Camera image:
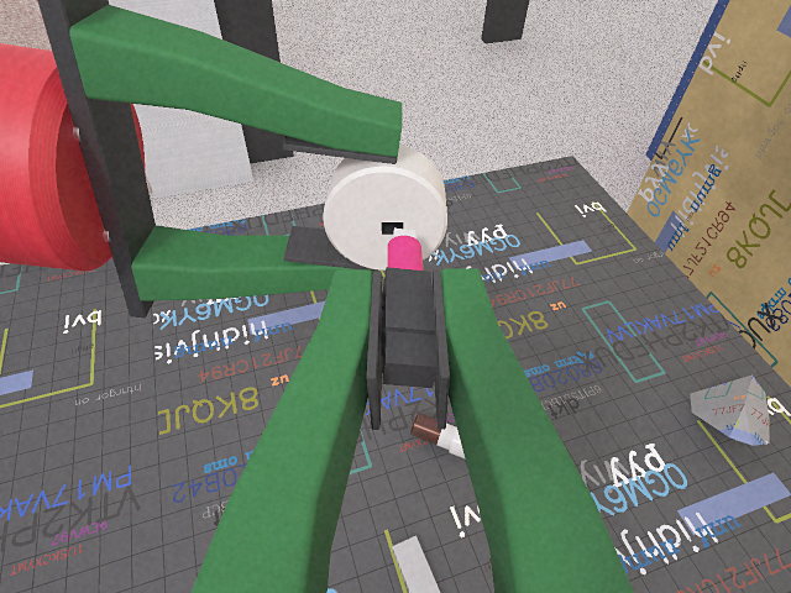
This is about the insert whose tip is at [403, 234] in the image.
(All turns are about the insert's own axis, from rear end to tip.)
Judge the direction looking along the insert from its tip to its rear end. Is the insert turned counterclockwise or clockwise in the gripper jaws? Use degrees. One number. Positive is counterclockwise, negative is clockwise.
9
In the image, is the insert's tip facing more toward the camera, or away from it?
away
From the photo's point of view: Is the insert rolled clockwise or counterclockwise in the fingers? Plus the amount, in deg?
clockwise, 9 deg
